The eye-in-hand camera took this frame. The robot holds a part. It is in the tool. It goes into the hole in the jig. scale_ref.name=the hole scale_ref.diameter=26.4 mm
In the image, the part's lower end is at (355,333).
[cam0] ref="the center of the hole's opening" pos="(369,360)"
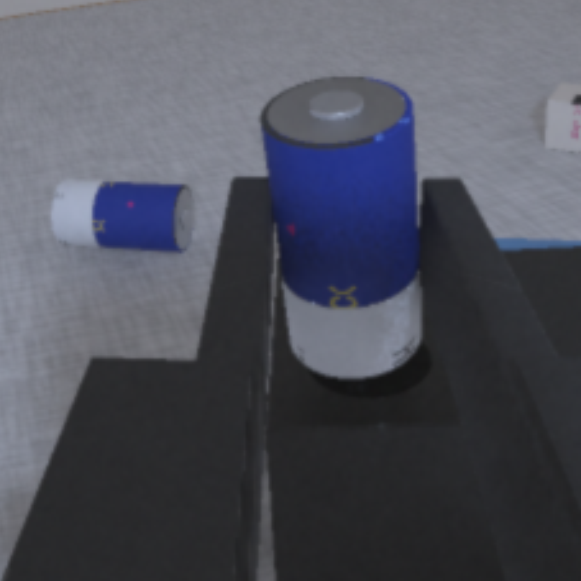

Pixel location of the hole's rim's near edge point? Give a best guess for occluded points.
(369,397)
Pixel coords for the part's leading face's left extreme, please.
(290,336)
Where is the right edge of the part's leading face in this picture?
(421,330)
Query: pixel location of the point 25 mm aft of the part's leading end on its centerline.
(347,230)
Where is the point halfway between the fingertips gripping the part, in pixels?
(346,226)
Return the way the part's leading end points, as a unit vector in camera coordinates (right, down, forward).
[0.13, 0.86, 0.50]
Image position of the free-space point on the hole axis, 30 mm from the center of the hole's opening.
(369,233)
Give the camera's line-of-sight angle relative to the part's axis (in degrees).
49
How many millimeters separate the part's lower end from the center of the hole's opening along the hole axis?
11.1 mm
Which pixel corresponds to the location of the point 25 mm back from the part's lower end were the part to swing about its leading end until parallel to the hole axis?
(354,220)
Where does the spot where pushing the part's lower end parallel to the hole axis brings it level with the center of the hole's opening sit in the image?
(355,378)
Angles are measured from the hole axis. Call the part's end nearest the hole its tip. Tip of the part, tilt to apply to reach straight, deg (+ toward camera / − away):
8°
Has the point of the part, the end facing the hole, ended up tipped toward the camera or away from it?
Away from it
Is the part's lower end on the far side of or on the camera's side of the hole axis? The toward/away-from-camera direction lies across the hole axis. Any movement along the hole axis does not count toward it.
camera's side
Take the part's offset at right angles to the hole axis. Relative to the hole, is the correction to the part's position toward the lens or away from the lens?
Away from the lens
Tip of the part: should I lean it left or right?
Left.
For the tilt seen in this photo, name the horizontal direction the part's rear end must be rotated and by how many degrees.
Right, 3°
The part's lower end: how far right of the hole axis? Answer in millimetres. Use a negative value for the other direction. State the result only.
-2.7
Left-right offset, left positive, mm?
2.7 mm
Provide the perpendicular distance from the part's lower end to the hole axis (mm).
7.2
